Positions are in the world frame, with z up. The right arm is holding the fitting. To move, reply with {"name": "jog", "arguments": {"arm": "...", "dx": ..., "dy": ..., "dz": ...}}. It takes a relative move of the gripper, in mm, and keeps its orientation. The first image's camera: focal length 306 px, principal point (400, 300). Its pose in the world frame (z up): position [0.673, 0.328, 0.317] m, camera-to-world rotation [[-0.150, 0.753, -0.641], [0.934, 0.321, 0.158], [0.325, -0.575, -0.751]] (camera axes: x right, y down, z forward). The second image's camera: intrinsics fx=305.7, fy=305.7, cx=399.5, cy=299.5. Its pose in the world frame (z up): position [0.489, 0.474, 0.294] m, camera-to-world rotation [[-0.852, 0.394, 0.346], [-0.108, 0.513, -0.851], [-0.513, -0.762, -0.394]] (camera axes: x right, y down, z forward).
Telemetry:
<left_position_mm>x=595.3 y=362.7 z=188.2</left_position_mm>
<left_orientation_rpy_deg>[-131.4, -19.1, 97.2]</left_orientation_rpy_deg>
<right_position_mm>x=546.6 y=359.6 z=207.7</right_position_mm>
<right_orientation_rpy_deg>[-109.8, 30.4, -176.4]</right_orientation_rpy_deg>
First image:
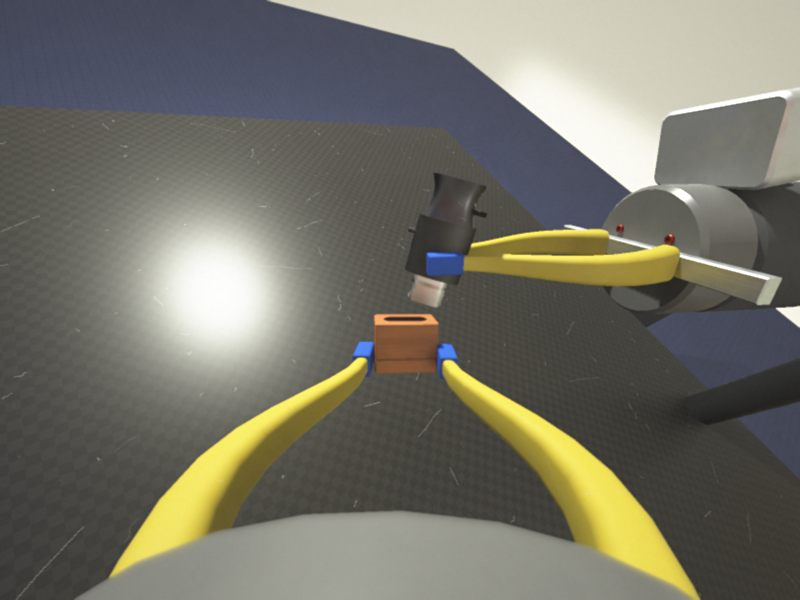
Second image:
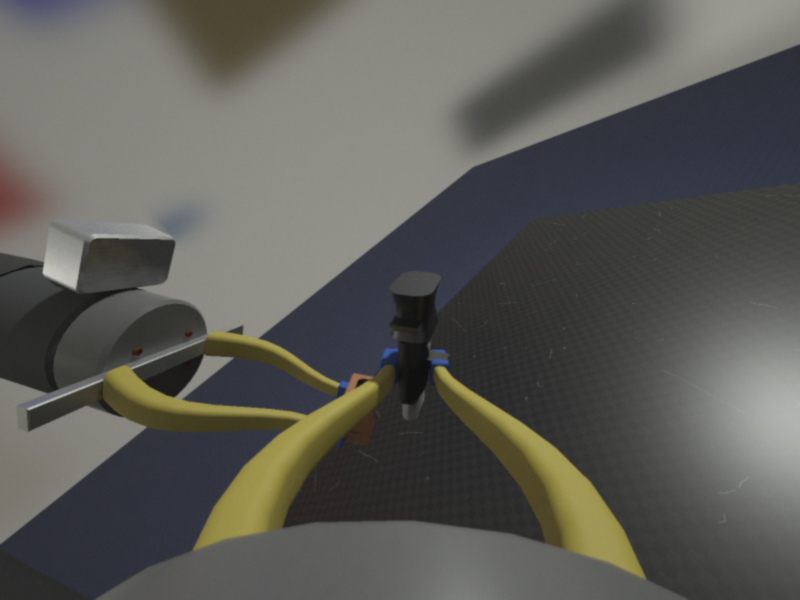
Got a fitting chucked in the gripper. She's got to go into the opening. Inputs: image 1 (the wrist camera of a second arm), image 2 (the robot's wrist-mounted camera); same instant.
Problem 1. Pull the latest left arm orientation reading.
[-131.4, -19.1, 97.2]
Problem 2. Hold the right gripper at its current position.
{"name": "jog", "arguments": {"arm": "right", "dx": 0.0, "dy": 0.0, "dz": 0.0}}
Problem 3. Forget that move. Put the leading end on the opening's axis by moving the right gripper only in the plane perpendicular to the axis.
{"name": "jog", "arguments": {"arm": "right", "dx": 24.2, "dy": -13.0, "dz": 14.5}}
